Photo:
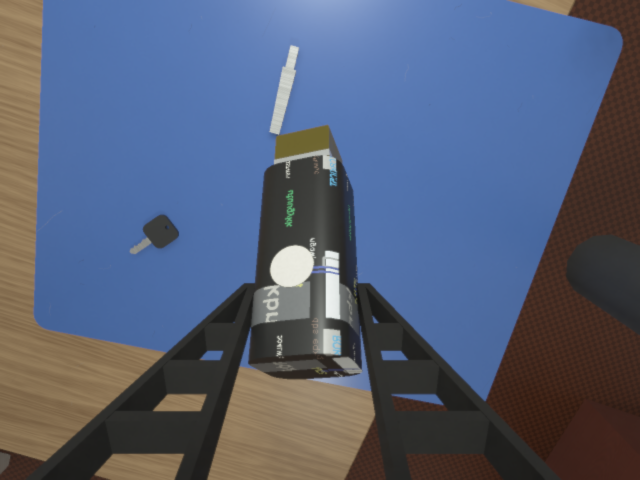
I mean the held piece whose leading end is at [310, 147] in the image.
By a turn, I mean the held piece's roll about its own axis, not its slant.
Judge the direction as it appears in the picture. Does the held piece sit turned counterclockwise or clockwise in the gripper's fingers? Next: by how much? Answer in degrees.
Counterclockwise, 17°
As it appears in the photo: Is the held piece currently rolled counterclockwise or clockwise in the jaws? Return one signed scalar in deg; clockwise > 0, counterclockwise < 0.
-17
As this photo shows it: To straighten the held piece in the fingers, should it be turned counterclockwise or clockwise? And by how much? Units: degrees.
Clockwise, 17°
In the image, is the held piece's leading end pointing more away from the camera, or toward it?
Away
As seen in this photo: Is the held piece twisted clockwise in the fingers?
No
